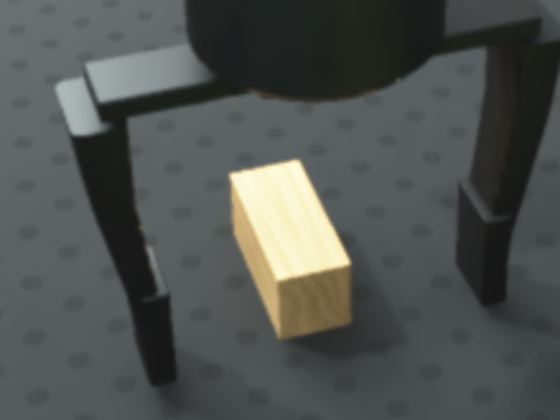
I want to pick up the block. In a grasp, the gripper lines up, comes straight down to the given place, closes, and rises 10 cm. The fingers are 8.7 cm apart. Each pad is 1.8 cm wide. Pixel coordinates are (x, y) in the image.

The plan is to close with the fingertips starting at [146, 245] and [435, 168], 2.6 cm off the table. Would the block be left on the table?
Yes.
